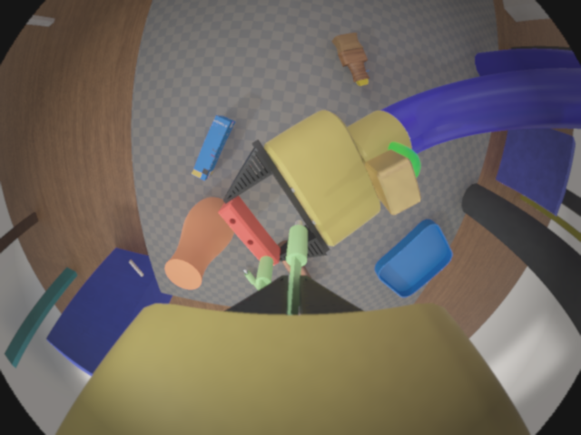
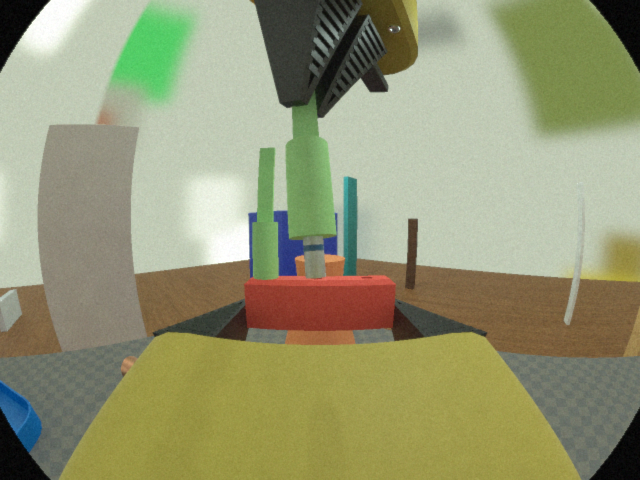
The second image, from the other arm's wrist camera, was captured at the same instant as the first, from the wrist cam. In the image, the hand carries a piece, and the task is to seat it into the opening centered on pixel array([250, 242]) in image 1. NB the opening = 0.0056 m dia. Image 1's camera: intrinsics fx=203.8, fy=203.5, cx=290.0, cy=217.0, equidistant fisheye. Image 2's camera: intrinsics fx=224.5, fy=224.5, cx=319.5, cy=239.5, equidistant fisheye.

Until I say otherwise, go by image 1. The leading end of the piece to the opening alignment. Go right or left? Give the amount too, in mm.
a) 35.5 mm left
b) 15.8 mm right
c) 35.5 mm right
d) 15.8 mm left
a
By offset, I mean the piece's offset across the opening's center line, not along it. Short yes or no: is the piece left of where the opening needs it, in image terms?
No
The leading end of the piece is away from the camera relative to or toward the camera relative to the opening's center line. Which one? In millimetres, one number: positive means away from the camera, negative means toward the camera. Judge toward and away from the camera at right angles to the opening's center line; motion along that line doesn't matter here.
-32.3
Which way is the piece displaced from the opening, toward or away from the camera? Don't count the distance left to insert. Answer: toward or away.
toward
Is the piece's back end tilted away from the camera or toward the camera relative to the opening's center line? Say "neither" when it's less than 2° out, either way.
Away
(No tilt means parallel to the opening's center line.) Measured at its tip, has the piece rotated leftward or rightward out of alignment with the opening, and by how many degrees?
Rightward, 2°
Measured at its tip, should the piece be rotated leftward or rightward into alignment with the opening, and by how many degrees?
Leftward, 2°
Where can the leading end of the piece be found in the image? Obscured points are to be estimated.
(299, 222)
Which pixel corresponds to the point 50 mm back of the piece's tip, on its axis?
(295, 277)
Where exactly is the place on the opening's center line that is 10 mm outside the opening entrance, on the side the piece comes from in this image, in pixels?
(248, 249)
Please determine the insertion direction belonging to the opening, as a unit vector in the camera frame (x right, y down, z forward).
[0.01, -0.49, 0.87]
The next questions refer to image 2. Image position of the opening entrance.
(316, 278)
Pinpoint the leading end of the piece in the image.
(315, 277)
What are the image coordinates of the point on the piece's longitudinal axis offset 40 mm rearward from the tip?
(306, 137)
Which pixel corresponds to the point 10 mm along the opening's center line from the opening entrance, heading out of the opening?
(316, 257)
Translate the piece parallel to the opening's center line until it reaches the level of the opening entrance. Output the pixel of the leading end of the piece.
(315, 312)
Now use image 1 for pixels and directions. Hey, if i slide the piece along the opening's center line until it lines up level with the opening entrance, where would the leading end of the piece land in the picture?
(298, 216)
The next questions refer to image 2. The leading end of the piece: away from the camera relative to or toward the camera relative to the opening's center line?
Toward
